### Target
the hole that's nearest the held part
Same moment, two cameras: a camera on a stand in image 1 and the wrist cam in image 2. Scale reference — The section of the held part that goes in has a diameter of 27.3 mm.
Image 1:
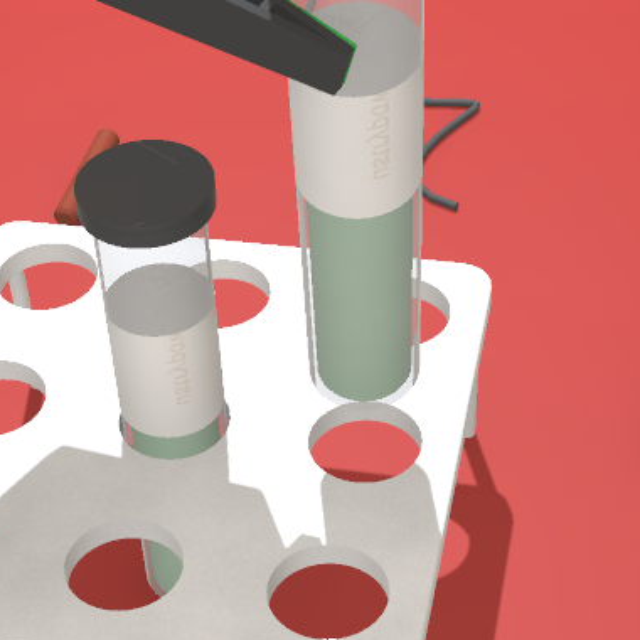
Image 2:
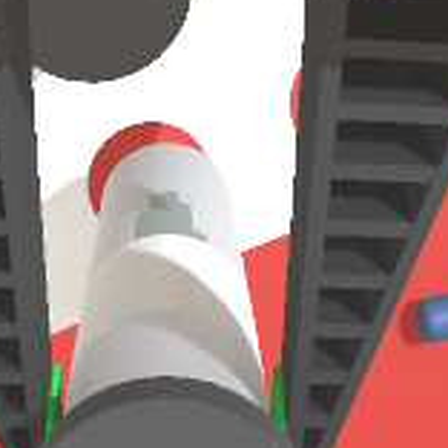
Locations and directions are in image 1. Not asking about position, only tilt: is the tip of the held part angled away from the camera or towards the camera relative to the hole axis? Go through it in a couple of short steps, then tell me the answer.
Tip at (364, 368)
50 mm back along its center line: (360, 231)
If it were straight, that would be at (361, 206)
The difference has a component of 22.5 px towards the camera
At about 2.8 px/mm, that's 22.5 / 2.8 = 8.0 mm
Its rear end leans asin(8.0 / 50) = 9° that way, so its tip points away from the camera
Answer: Away
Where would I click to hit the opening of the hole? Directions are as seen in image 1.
(365, 441)
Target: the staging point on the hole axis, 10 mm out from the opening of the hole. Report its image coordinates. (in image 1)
(364, 413)
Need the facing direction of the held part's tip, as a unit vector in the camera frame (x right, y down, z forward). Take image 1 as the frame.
[0.07, 0.55, 0.83]
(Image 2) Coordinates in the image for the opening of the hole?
(150, 183)
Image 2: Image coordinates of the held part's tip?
(166, 203)
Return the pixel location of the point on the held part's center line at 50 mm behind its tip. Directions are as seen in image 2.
(166, 277)
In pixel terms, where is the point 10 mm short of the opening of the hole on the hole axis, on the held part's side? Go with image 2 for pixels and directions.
(156, 190)
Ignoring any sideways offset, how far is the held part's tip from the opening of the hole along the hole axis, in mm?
25.8 mm
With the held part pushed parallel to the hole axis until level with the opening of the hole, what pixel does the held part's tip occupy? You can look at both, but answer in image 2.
(150, 184)
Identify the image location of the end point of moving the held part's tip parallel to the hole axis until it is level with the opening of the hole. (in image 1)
(365, 441)
